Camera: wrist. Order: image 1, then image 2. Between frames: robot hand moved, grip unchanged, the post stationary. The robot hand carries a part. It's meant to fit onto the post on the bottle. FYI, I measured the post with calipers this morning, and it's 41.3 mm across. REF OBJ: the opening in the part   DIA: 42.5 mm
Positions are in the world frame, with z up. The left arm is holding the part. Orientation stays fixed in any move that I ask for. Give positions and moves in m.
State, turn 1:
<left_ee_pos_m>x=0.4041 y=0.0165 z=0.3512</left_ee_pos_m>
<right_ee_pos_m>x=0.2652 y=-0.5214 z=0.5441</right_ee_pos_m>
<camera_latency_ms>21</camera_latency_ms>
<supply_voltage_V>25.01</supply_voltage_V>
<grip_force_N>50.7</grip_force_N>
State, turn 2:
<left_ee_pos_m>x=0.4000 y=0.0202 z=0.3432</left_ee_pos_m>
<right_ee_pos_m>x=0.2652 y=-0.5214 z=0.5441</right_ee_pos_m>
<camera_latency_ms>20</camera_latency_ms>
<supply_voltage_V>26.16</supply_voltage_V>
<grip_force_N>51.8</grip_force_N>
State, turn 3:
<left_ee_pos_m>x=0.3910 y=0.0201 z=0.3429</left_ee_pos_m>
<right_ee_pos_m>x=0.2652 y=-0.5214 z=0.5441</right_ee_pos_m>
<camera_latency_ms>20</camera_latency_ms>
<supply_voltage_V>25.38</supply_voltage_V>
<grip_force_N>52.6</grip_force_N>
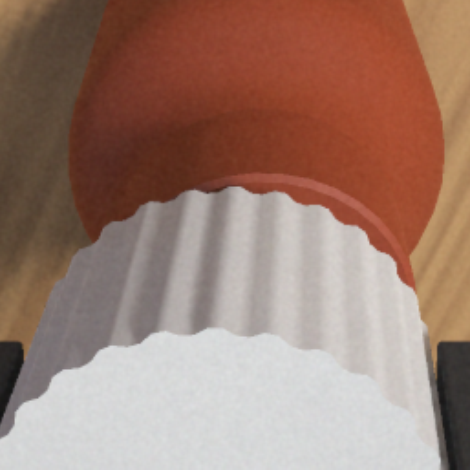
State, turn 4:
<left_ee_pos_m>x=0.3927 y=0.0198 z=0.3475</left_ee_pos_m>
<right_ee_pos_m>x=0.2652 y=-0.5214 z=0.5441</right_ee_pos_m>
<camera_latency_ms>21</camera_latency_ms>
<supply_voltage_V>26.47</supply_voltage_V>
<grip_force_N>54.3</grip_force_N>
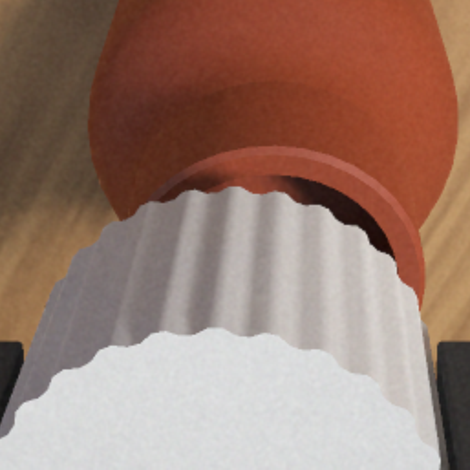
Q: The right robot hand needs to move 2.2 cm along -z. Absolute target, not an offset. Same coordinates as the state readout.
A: x=0.2652 y=-0.5214 z=0.5221
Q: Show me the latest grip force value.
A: 54.3 N
